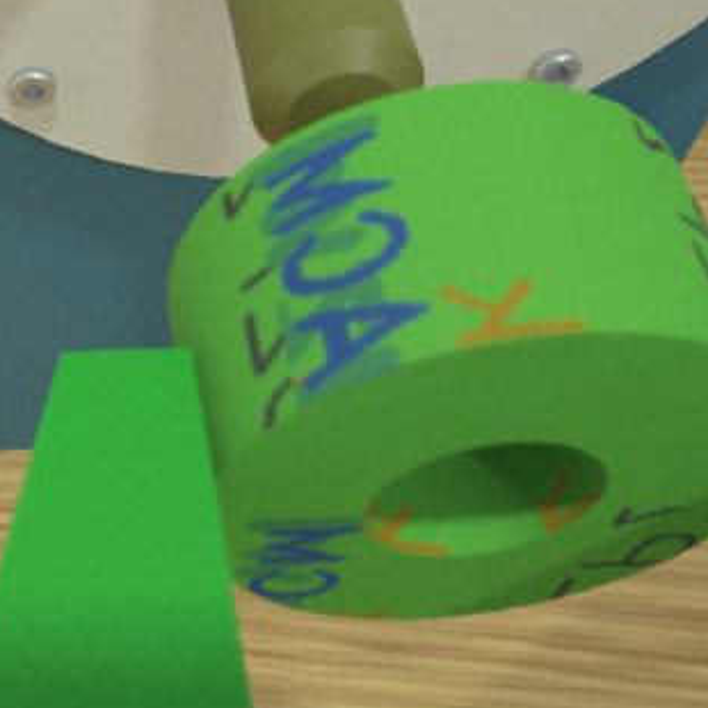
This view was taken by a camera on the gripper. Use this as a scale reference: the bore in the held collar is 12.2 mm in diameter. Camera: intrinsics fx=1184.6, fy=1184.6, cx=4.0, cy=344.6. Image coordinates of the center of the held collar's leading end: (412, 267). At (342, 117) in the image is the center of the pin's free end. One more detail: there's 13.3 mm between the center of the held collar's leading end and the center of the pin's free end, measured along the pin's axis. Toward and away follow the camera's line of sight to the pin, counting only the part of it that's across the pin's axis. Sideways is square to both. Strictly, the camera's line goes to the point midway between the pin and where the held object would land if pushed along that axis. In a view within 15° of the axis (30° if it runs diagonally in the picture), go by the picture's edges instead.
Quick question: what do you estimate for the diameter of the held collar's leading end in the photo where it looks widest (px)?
525 px
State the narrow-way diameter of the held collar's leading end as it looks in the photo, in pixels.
304 px
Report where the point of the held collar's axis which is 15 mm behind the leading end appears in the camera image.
(477, 484)
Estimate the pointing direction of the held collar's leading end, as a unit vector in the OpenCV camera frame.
[-0.02, -0.80, 0.60]
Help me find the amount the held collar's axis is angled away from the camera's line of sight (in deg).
52.7 deg
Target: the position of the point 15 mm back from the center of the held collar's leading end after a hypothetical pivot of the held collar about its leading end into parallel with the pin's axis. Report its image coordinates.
(477, 484)
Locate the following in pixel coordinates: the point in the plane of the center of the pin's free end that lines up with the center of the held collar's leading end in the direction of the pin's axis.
(367, 115)
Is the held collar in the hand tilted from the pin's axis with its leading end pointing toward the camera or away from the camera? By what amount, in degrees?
0.0 deg
